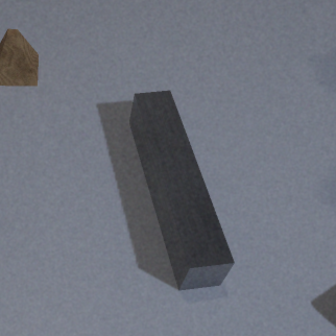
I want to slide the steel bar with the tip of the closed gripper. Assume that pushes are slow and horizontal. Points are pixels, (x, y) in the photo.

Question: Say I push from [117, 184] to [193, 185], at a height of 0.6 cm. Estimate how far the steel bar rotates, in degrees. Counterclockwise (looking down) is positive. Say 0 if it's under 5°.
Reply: -26
